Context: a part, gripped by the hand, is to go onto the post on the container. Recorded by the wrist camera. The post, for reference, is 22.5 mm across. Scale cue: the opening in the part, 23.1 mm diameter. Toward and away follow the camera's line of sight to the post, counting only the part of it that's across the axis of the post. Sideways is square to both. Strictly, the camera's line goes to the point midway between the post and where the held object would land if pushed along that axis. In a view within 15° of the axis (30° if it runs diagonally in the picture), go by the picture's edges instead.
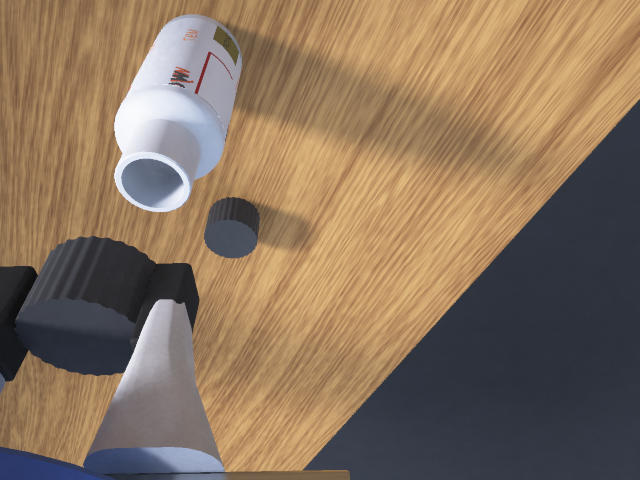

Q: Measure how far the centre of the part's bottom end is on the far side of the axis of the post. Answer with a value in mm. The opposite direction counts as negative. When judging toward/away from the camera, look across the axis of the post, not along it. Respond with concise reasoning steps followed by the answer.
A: Leading end at (106, 278), post at (153, 184)
Gap along the axis ≈ 42.2 mm
Pushed straight on, it lands at (147, 172)
Its miss has a component of 9.0 px nearer to the camera
Scale that way ≈ 2.61 px/mm
Offset = 9.0 / 2.61 = 3.4 mm
=> -3.4
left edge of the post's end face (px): (116, 170)
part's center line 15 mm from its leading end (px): (87, 329)
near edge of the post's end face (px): (163, 157)
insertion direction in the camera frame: [-0.01, -0.68, 0.73]
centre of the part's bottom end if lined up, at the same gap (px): (114, 290)
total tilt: 0 degrees
